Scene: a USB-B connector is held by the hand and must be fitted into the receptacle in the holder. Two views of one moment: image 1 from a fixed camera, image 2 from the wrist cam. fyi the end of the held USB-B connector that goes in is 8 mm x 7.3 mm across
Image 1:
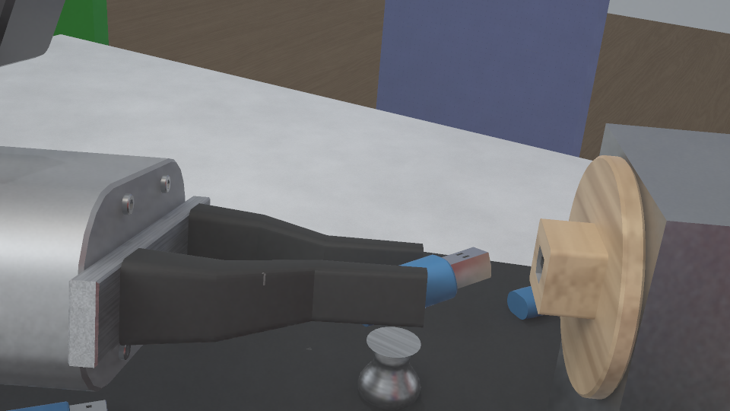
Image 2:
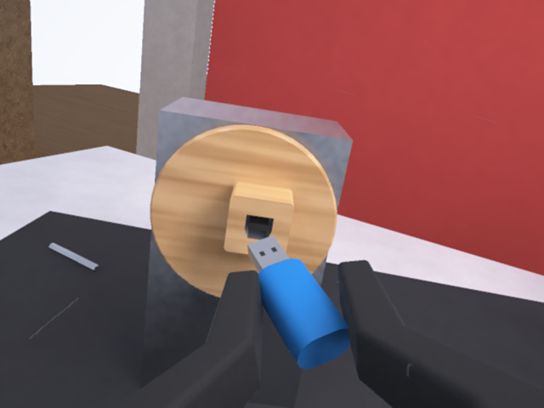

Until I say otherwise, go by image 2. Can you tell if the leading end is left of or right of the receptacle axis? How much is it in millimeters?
1.2 mm right
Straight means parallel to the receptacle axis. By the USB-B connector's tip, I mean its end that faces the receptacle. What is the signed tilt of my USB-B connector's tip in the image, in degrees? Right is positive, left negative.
-26°
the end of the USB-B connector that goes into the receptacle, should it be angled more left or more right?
right
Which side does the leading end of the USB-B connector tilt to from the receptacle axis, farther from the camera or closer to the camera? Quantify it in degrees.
14° closer
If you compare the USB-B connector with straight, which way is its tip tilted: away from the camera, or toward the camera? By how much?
Toward the camera, 14 degrees
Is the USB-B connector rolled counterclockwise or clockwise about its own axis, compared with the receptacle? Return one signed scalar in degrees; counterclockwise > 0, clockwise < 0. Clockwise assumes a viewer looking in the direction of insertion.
15
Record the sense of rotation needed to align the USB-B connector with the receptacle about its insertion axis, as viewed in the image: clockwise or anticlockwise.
clockwise
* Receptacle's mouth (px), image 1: (539, 265)
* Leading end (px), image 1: (483, 262)
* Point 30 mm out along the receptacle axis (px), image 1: (427, 255)
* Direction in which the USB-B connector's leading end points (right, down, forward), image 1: [0.91, -0.27, 0.32]
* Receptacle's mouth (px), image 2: (258, 228)
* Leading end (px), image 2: (260, 248)
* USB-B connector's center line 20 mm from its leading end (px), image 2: (291, 296)
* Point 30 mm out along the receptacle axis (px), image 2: (254, 274)
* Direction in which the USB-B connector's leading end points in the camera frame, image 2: [-0.41, -0.53, 0.74]
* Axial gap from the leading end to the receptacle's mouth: 15.0 mm
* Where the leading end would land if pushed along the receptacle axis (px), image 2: (262, 228)
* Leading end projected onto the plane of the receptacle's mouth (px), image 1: (540, 267)
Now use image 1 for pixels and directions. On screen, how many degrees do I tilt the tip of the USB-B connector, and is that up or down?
21°, down
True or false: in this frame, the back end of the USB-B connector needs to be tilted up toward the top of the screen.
True
